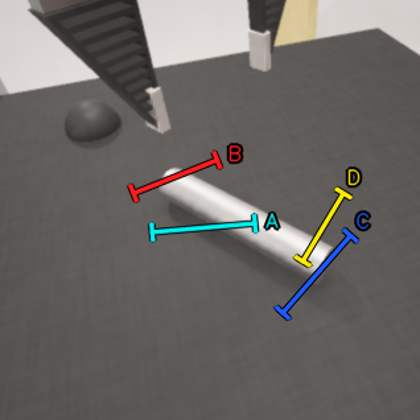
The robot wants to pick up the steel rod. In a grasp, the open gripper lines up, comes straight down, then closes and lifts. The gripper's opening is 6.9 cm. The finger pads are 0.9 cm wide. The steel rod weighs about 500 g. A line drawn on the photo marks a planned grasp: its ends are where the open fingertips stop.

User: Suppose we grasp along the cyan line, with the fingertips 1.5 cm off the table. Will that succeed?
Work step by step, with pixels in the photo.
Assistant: Open fingertips: [152, 232] and [254, 223]
Way in: a finger hits the steel rod at [255, 217].
Answer: No.
